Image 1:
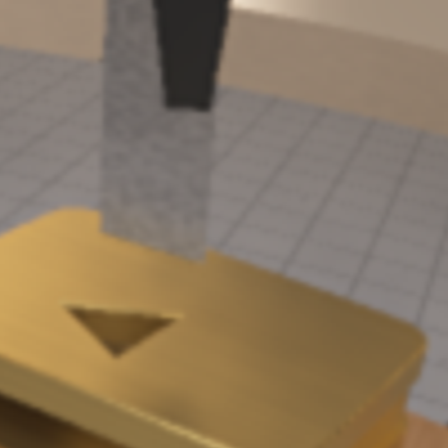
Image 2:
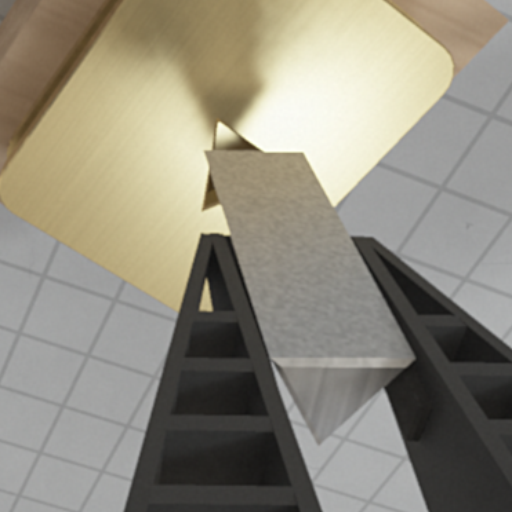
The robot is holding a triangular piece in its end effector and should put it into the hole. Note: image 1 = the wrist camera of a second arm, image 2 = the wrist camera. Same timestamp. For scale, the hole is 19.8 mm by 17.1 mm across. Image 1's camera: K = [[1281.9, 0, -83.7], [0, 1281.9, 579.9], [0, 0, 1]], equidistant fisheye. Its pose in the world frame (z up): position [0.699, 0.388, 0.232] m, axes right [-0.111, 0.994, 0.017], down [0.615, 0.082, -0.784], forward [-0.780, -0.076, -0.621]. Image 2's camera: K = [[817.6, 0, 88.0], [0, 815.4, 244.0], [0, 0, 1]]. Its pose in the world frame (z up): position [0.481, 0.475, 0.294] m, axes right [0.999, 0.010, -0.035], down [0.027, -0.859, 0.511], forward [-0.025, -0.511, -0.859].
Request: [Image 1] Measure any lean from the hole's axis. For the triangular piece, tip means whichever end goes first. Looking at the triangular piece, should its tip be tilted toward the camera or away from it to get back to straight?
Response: toward

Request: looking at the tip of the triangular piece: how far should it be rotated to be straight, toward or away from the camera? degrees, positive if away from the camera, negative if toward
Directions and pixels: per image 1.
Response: -4°

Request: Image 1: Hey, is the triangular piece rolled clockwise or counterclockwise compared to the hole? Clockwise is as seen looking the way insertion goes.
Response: Counterclockwise

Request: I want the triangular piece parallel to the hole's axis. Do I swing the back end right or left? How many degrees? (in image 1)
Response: Right, 3°

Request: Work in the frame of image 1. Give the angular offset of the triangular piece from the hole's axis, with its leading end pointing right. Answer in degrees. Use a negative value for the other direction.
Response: 3
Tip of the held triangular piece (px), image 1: (167,239)
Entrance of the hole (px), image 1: (119,323)
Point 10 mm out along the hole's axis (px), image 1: (125,268)
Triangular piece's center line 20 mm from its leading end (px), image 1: (173,124)
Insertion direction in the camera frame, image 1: [-0.02, 0.78, 0.62]
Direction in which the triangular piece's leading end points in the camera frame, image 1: [0.05, 0.74, 0.67]
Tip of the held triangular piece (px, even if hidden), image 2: (248,174)
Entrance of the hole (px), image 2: (238,169)
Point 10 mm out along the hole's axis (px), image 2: (244,190)
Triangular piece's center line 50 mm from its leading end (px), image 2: (318,349)
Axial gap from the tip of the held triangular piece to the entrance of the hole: 1.56 cm
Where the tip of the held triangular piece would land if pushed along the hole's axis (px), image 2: (238,141)
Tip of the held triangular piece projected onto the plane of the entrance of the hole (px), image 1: (156,325)

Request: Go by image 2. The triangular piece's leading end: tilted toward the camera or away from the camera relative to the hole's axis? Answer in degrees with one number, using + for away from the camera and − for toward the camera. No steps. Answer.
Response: -4

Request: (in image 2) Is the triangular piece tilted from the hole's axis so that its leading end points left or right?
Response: Left

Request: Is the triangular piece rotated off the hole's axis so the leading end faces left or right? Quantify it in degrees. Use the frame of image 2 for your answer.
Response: Left, 3°
